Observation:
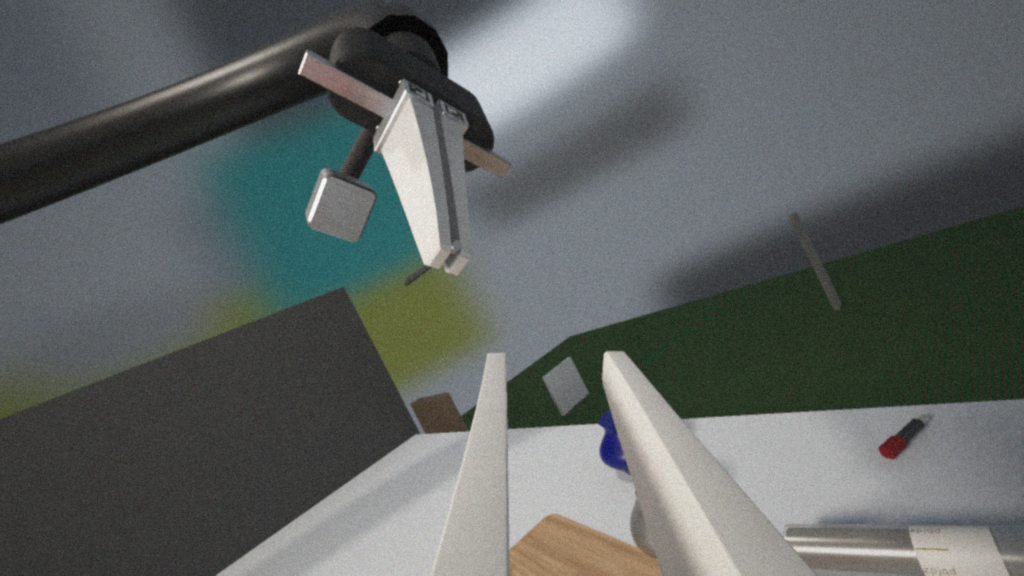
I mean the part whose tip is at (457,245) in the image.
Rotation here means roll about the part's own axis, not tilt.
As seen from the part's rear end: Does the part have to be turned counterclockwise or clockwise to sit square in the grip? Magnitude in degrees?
27.0° clockwise
